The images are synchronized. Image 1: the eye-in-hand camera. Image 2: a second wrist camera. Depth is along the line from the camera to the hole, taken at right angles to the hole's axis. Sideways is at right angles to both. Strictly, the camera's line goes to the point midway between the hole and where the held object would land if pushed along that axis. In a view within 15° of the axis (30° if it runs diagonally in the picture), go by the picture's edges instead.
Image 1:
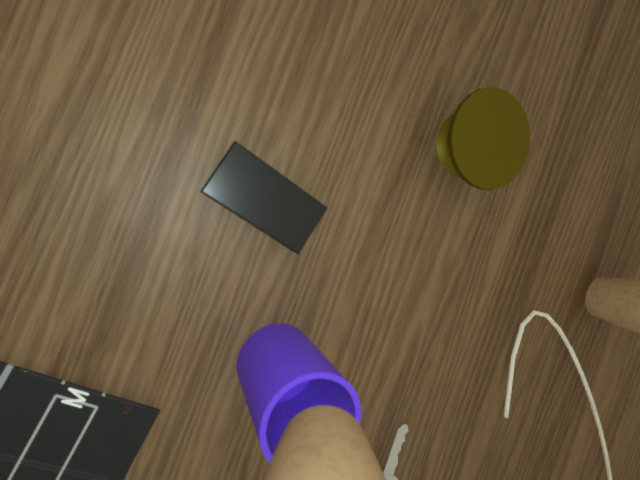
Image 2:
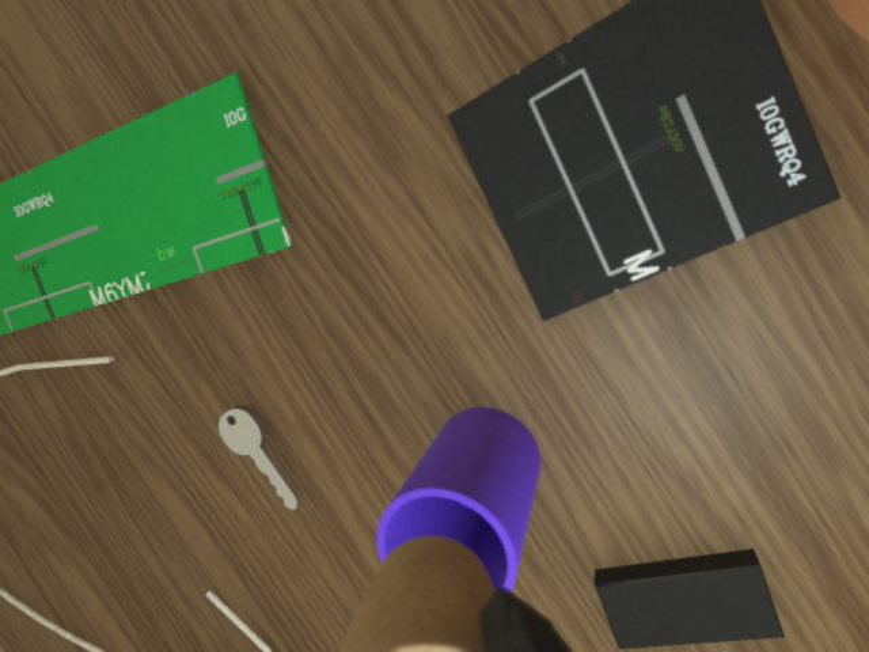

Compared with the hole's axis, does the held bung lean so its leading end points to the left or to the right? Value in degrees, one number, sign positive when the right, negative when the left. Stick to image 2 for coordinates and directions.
-11
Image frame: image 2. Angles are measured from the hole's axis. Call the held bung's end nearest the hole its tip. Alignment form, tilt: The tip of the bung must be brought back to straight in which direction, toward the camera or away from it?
The tip must be brought back 19° toward the camera.
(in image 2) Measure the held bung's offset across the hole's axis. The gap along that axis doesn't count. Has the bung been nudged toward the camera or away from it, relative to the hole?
Toward it
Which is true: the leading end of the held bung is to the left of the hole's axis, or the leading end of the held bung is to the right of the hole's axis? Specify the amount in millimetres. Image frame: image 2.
1.2 mm right
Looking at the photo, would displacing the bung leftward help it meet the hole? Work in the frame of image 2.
Yes
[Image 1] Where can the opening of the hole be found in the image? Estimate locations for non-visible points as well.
[312, 424]
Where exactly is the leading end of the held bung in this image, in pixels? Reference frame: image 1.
[323, 449]
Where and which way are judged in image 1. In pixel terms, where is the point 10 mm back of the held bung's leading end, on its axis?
[324, 470]
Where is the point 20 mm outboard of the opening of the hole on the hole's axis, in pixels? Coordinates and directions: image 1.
[336, 465]
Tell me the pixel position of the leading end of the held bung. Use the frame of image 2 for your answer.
[432, 595]
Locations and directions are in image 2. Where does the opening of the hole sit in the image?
[443, 554]
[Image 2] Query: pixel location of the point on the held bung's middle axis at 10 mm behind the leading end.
[431, 622]
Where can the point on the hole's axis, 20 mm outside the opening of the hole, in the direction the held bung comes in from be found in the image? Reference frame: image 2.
[415, 618]
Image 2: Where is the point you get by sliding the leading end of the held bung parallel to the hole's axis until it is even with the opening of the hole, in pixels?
[449, 553]
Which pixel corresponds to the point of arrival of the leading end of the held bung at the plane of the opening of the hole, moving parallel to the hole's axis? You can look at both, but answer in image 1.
[308, 422]
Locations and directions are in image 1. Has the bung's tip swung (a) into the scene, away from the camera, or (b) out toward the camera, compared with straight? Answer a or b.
a
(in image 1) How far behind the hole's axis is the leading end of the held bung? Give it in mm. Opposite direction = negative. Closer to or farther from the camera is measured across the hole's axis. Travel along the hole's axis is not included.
-1.4
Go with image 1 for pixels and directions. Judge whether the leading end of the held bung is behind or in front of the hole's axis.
in front
